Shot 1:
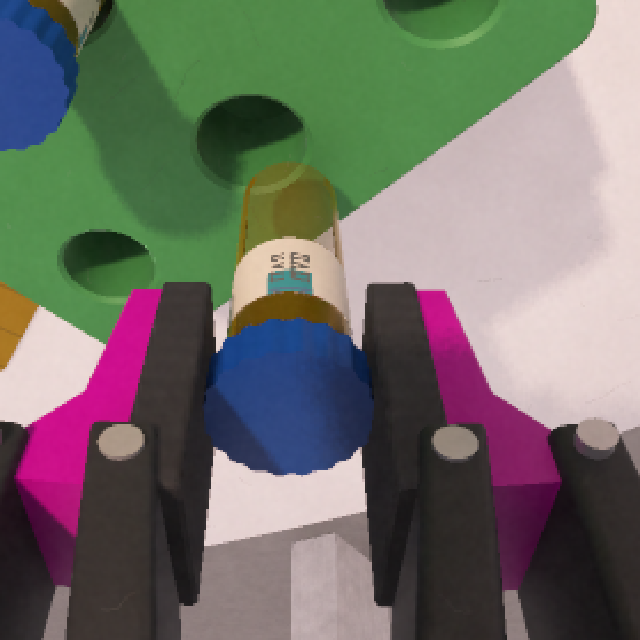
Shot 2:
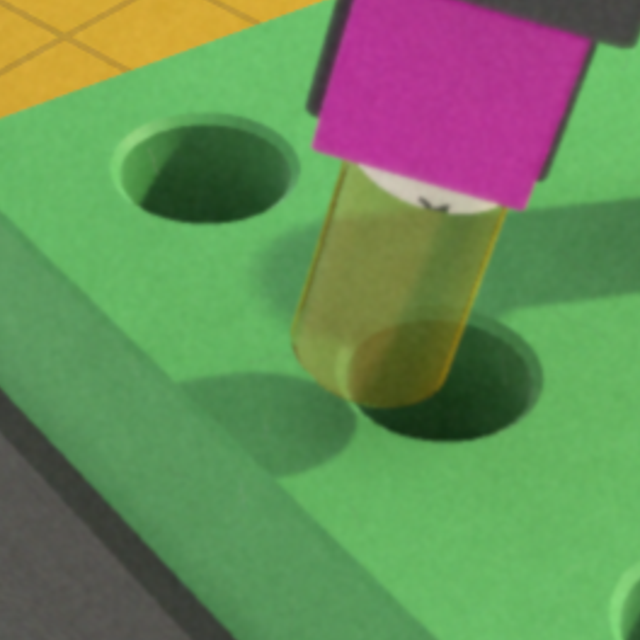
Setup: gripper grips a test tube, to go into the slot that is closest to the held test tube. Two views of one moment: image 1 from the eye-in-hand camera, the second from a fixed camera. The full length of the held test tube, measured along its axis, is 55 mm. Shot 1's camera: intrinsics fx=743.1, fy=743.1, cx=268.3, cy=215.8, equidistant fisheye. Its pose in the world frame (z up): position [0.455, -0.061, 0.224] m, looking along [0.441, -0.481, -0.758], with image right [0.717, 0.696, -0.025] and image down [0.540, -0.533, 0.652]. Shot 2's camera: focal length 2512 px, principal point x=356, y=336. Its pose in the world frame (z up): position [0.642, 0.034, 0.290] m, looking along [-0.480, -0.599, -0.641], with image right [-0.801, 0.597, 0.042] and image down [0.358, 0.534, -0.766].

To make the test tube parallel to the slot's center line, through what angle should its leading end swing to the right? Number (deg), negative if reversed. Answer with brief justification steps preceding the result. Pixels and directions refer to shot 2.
Leading end at x=366, y=355
20 mm back along its center line: x=416, y=211
If it were straight, that would be at x=375, y=202
The difference has a component of 40.7 px to the right
At about 10.05 px/mm, that's 40.7 / 10.05 = 4.0 mm
Its rear end leans asin(4.0 / 20) = 12° that way, so its leading end points to the left
Final answer: +12

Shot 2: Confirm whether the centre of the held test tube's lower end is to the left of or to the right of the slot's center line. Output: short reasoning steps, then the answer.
Leading end at x=366, y=355, slot at x=439, y=372
Gap along the axis ≈ 7.1 mm
Pushed straight in, it lands at x=364, y=406
Its miss has a component of 73.0 px to the left
Scale that way ≈ 9.32 px/mm
Offset = 73.0 / 9.32 = 7.8 mm
Final answer: Left

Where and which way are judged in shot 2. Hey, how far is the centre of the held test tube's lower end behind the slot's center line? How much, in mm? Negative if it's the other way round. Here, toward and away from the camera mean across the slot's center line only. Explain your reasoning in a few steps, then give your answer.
Shot 2: leading end at x=366, y=355, slot at x=439, y=372
Shot 1: leading end at x=289, y=201, slot at x=251, y=146
Let g be the gap along the axis, d the offset away from shot 2's camera, and s the offset to the right in shot 2
s ≈ -7.8 mm
In shot 2 it looks 1.1 mm out along the axis: 0.76 g + 0.65 d + 0.01 s = 1.1
In shot 1 it looks 7.7 mm across the axis (right is positive): -0.98 d - 0.17 s = 7.7
Solving: g = 7.1 mm, d = -6.5 mm
Final answer: -6.5

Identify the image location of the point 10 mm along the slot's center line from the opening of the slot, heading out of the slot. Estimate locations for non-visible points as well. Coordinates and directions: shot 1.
x=248, y=180

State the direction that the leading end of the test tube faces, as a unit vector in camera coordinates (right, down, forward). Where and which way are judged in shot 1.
[0.03, -0.48, 0.87]

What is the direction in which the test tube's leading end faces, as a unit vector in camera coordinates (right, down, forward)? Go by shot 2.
[-0.24, 0.72, 0.65]

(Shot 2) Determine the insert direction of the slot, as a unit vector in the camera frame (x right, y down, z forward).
[-0.04, 0.77, 0.64]

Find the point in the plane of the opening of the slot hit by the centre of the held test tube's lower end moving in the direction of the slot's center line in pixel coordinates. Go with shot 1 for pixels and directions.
x=290, y=178

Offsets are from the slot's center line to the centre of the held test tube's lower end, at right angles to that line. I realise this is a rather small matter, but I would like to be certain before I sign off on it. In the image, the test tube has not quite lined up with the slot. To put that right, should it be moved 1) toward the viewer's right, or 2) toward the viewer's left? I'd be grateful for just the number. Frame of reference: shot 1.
2

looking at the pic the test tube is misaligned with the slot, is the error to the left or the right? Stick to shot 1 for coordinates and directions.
to the right
